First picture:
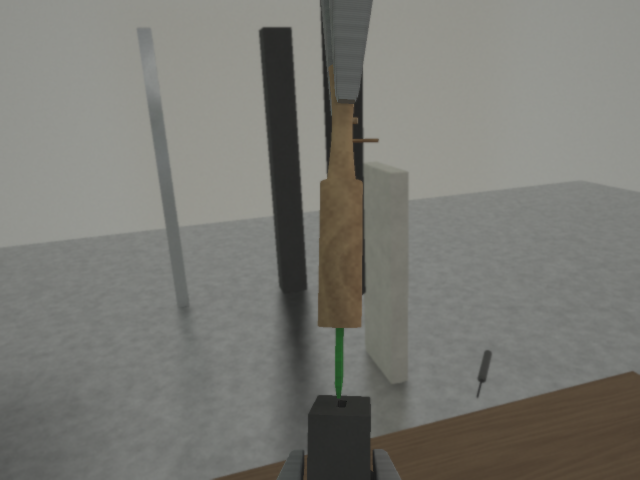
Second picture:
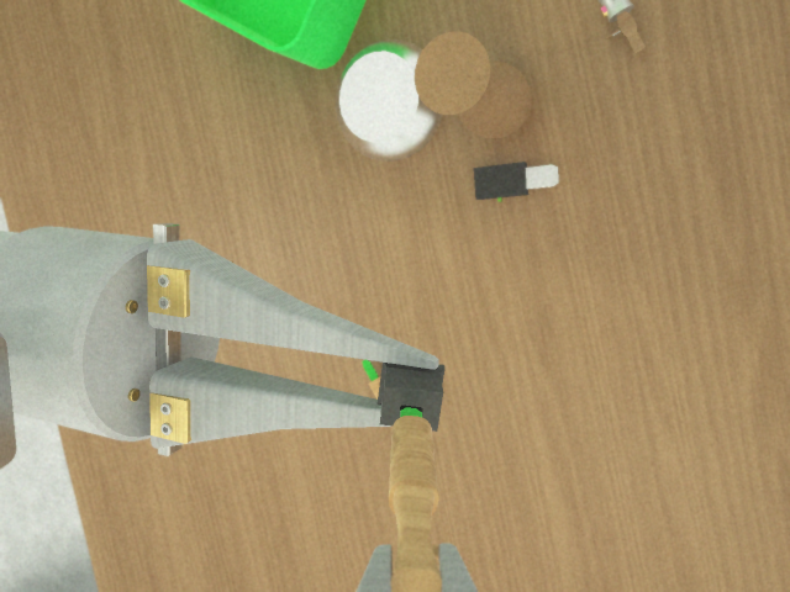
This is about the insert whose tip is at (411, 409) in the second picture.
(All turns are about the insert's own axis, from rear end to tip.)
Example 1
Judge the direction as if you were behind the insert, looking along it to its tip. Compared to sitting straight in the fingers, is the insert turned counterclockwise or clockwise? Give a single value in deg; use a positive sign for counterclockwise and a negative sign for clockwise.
-9
